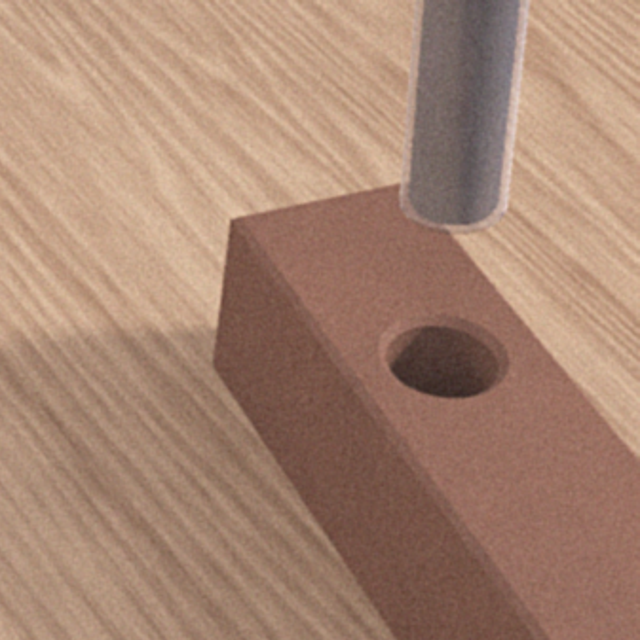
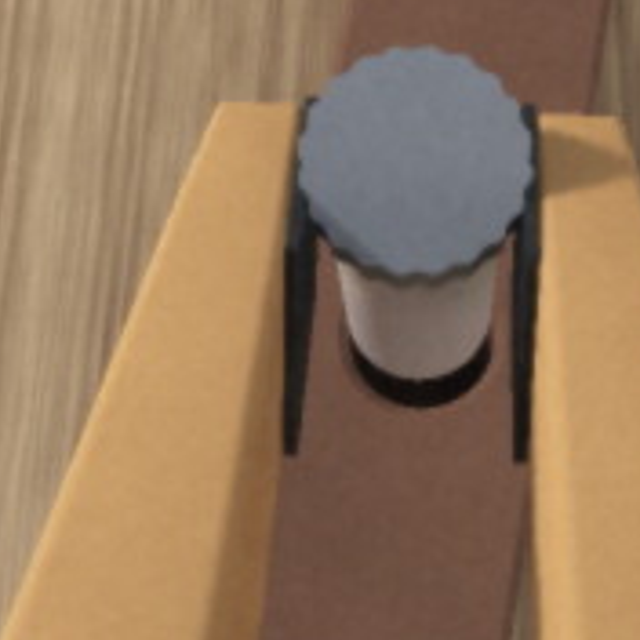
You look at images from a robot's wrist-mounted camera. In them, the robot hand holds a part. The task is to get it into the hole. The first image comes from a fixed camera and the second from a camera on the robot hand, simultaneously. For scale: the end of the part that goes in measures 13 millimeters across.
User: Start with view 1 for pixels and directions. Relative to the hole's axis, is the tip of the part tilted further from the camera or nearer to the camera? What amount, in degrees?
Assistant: Nearer, 6°

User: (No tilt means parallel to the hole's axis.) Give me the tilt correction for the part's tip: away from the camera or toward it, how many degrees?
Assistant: Away from the camera, 6°

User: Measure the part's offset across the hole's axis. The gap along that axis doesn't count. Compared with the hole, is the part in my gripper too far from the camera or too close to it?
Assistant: It's too far from the camera.

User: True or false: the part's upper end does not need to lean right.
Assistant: false

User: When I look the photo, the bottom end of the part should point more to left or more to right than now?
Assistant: left
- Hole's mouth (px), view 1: (443, 355)
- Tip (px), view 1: (452, 210)
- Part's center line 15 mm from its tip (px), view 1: (462, 101)
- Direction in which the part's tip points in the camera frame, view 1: [0.02, 0.81, 0.58]
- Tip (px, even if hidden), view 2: (419, 309)
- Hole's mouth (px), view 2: (422, 334)
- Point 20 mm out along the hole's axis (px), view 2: (424, 268)
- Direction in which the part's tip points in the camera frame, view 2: [-0.03, 0.30, 0.95]
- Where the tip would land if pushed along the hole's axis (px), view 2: (417, 373)
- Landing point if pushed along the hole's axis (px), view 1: (426, 336)
